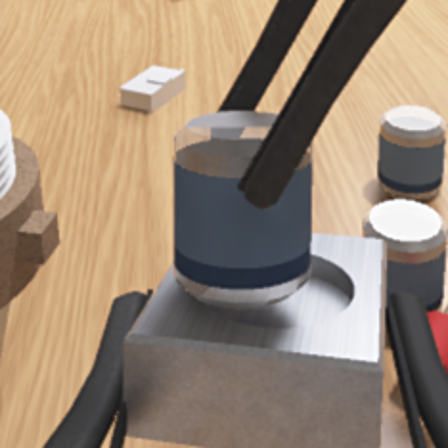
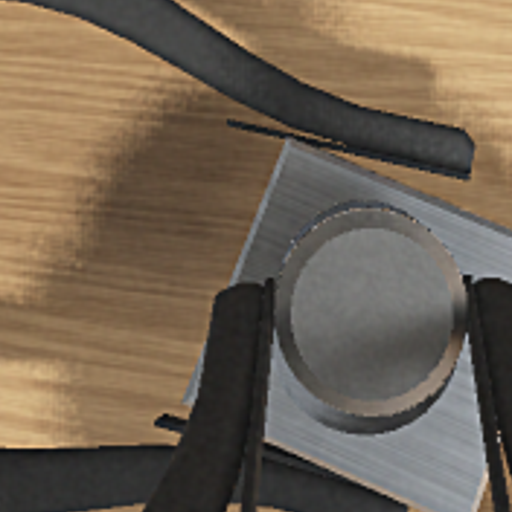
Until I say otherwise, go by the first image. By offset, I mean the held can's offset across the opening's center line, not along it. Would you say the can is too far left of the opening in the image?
Yes
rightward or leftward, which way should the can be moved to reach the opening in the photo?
rightward
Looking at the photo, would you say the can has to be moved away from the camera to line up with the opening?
Yes
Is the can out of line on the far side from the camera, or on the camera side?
On the camera side, 1.4 mm.
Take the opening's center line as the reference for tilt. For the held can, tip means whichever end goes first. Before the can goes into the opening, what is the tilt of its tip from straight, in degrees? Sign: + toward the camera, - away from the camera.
+2°
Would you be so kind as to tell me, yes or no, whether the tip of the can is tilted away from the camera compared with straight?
No
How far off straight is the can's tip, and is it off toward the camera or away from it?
2°, toward the camera
